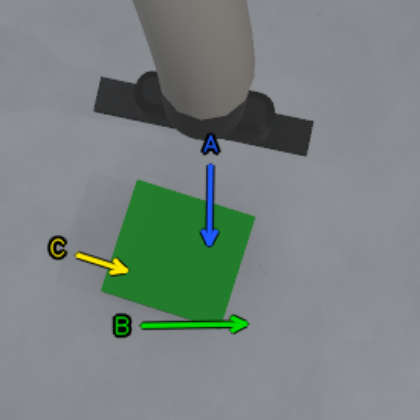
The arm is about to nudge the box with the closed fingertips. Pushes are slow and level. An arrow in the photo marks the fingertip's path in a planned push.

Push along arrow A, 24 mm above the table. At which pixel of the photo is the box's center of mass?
[178, 255]

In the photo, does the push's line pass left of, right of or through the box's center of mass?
Right of it

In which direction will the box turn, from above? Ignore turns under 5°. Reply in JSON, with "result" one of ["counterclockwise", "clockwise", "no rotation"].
{"result": "clockwise"}
